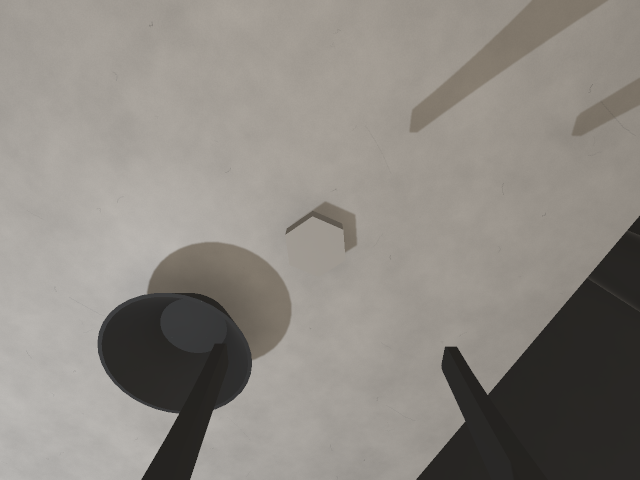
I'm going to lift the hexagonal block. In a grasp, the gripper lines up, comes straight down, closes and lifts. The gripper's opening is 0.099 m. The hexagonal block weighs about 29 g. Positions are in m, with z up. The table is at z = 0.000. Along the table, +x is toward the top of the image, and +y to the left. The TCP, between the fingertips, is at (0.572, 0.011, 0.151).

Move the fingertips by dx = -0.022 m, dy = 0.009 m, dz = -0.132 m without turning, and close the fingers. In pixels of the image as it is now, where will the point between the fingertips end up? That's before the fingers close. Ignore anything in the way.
(317, 267)

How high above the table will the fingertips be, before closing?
0.019 m

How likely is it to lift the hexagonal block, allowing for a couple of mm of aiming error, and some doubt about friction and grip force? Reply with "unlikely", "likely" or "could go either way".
unlikely

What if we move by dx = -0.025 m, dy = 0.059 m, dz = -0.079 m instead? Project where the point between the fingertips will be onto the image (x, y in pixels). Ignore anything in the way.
(246, 305)

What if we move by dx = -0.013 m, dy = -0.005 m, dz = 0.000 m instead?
(344, 376)

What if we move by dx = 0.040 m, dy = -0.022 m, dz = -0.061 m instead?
(368, 227)

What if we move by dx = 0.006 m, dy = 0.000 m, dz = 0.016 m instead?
(337, 370)
